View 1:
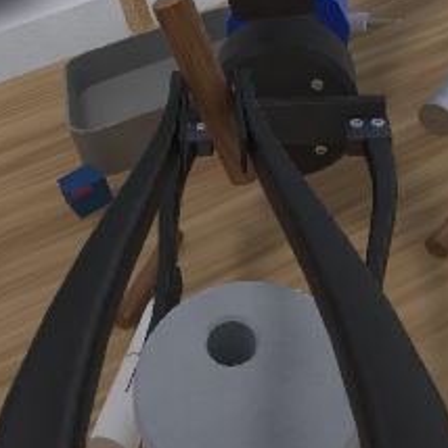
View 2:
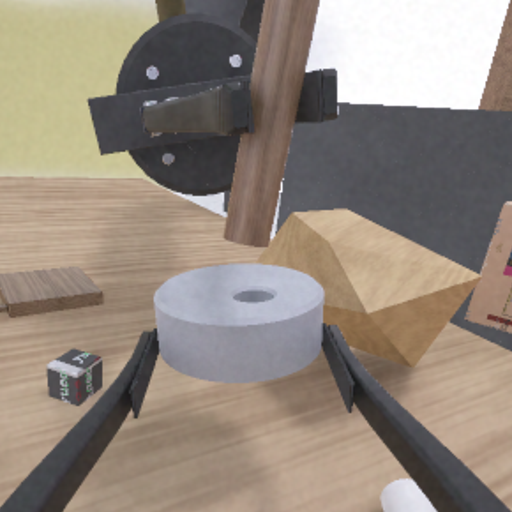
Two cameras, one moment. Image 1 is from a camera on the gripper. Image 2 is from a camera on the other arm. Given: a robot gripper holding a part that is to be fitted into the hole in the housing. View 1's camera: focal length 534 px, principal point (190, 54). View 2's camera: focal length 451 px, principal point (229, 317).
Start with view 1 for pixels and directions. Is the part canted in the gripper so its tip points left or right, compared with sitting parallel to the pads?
Right
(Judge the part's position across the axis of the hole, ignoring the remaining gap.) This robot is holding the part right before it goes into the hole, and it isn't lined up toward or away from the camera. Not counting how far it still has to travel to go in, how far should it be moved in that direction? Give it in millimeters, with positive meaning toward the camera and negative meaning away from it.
+30.5 mm
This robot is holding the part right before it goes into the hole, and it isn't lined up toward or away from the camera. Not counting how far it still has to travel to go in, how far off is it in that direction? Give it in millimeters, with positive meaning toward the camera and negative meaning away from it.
-30.5 mm
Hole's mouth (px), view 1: (231, 339)
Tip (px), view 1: (245, 173)
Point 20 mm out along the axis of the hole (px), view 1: (220, 275)
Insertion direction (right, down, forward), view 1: [0.14, 0.91, 0.39]
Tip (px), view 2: (245, 241)
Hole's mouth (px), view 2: (253, 293)
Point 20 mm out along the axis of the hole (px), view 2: (252, 224)
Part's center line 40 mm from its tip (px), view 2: (289, 14)
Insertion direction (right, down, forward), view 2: [0.04, 0.92, 0.40]
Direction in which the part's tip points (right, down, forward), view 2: [-0.18, 0.93, 0.32]
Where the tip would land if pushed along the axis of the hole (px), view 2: (248, 343)
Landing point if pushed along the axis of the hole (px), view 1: (254, 240)
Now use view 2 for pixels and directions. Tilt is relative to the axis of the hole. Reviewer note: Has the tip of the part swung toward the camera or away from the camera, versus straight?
The tip has swung 5° toward the camera.
